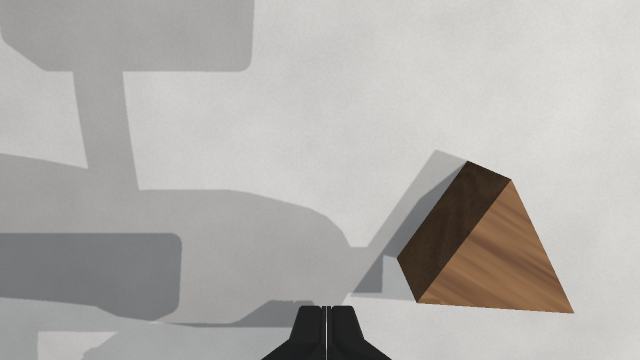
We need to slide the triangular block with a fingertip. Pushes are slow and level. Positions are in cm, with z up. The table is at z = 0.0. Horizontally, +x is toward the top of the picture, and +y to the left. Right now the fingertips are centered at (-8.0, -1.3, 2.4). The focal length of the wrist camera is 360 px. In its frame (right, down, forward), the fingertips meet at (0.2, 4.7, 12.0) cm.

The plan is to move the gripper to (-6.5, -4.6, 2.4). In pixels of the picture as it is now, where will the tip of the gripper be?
(428, 280)

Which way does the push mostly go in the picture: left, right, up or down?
right

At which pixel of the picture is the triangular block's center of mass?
(478, 246)

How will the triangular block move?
It slides along with almost no turn.

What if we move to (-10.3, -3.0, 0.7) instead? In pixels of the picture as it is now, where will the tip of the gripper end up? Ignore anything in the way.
(370, 349)

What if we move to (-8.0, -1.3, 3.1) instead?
(326, 333)

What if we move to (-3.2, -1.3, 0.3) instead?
(326, 168)
